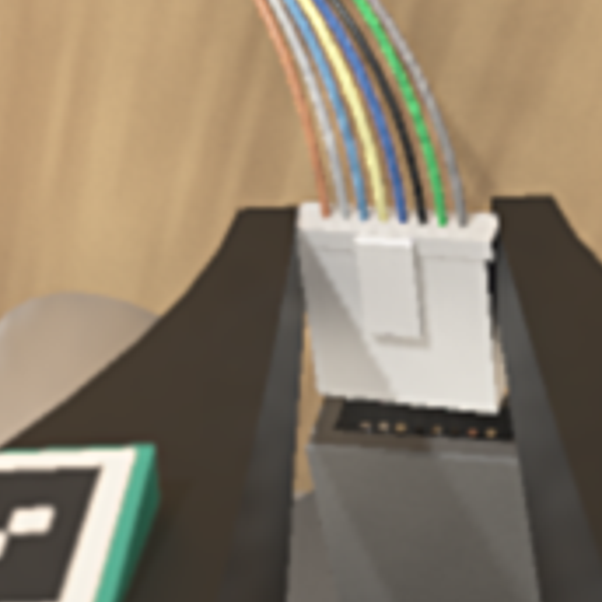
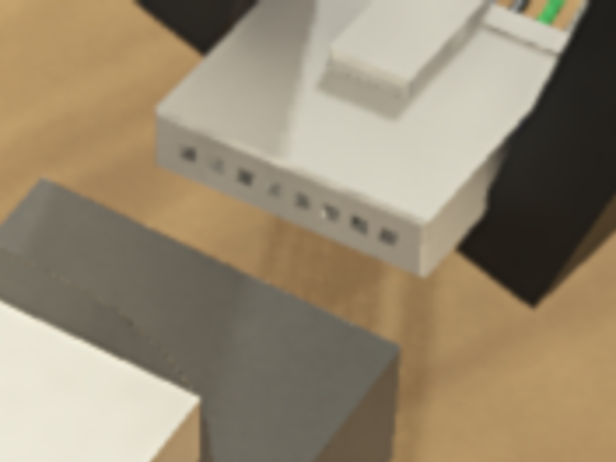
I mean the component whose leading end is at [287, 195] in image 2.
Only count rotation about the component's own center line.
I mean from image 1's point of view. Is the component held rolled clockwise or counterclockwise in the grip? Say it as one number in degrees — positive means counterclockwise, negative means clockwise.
-18

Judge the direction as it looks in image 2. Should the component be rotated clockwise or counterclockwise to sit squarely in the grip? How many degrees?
clockwise, 18°

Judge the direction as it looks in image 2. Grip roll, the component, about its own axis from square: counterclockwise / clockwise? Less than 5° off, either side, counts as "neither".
counterclockwise
